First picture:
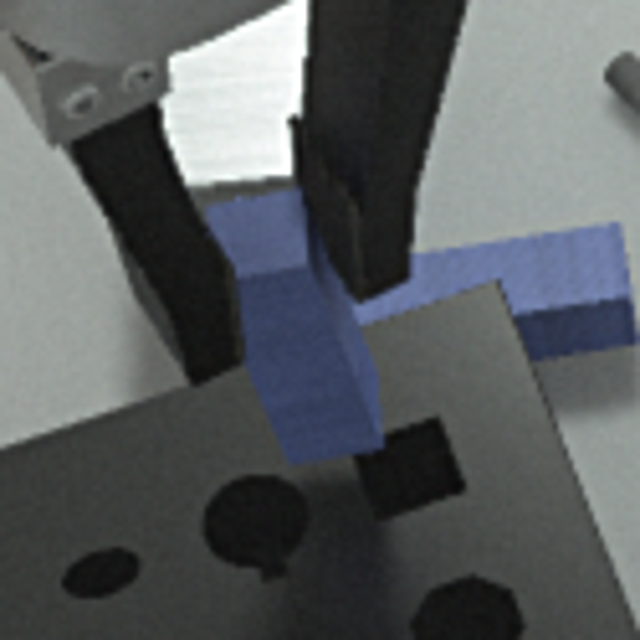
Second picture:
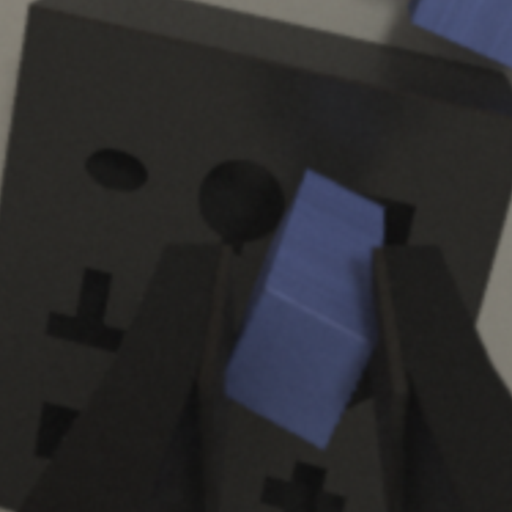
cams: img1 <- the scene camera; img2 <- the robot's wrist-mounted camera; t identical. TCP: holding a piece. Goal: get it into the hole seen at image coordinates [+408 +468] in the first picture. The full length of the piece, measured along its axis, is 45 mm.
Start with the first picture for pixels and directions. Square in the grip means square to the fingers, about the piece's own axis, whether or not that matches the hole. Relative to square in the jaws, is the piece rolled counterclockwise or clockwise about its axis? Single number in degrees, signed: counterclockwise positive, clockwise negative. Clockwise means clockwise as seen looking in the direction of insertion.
-26
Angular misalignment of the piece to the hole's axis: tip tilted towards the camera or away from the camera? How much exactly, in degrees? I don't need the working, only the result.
Towards, 5°
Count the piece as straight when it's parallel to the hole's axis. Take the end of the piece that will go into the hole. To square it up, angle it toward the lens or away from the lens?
Away from the lens
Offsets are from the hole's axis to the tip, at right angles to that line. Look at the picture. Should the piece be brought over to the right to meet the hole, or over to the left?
right
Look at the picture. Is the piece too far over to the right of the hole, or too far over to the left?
left
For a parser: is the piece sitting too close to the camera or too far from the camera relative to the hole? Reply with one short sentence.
It is too far from the camera.
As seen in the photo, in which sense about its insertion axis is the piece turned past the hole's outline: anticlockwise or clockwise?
clockwise
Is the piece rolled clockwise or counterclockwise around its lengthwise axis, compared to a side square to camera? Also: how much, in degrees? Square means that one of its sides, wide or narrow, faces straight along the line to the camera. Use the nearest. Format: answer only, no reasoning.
Clockwise, 15°
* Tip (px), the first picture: [334, 419]
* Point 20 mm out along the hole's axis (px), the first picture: [389, 397]
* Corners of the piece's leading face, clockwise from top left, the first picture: [284, 390], [377, 372], [384, 449], [290, 467]
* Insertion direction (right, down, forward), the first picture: [0.05, 0.46, 0.89]
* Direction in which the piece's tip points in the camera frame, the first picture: [0.14, 0.52, 0.85]
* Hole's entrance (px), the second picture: [368, 232]
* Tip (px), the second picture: [327, 224]
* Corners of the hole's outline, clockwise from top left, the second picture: [338, 186], [416, 205], [398, 277], [321, 258]
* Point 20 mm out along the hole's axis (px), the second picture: [369, 293]
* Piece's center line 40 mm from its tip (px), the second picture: [299, 347]
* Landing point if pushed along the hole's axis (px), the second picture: [330, 195]
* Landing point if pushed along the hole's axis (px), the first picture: [345, 458]
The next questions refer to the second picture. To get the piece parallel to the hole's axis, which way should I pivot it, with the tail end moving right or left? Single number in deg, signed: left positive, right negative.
-3
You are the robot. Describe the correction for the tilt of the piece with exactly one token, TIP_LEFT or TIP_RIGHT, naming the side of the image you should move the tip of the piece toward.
TIP_LEFT
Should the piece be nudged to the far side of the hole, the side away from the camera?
Yes
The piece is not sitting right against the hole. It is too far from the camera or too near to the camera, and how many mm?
Too near to the camera, by 6.6 mm.
